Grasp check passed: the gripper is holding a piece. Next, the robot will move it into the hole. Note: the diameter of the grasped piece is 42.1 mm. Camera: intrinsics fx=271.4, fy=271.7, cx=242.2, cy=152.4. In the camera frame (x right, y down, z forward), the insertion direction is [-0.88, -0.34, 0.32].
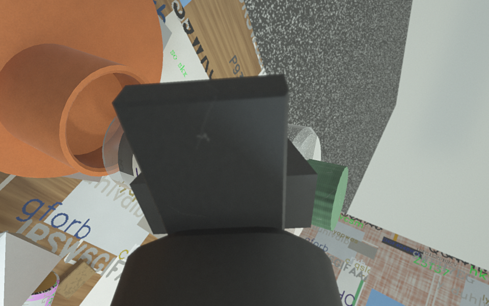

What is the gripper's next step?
Swing the piece's back end 7 degrees toward the bottom of the picture and 11 degrees away from the viewer, pivoting on its leading end. Shift the piece 5.4 mm toward the top of the picture and 7.9 mm toward the viewer. Then guide it straight in.
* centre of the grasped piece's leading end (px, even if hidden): (140, 146)
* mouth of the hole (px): (116, 123)
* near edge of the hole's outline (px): (75, 104)
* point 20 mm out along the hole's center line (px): (149, 137)
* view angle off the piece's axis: 41 degrees
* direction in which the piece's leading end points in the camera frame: [-0.86, -0.19, 0.48]
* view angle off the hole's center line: 46 degrees
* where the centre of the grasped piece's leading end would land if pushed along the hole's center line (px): (122, 138)
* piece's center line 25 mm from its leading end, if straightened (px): (182, 164)
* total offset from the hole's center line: 9.6 mm
